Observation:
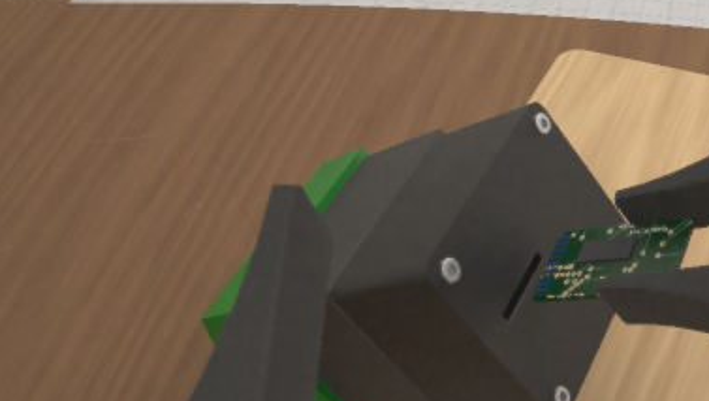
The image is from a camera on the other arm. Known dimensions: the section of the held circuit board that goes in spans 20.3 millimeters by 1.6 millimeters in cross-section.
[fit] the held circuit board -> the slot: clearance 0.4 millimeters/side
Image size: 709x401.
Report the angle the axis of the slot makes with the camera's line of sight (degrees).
48

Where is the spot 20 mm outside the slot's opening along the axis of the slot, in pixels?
(588, 273)

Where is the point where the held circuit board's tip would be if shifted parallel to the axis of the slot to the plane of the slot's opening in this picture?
(534, 269)

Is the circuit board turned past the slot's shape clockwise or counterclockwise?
counterclockwise

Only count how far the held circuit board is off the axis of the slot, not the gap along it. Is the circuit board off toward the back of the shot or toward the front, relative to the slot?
Toward the back

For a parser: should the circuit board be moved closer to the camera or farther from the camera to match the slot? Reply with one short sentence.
It should be moved closer to the camera.

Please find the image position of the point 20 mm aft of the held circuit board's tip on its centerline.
(615, 260)

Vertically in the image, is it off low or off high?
High

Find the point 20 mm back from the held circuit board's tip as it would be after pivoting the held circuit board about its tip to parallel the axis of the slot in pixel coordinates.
(613, 252)

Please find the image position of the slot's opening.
(523, 286)

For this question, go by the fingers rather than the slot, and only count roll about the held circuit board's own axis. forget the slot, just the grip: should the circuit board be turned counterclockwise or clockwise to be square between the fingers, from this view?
counterclockwise

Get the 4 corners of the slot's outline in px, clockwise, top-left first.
(538, 252), (543, 258), (509, 321), (503, 315)

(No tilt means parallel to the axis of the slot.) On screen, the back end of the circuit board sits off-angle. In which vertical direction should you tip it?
Up

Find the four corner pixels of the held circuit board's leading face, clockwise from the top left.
(561, 231), (564, 235), (535, 302), (531, 298)
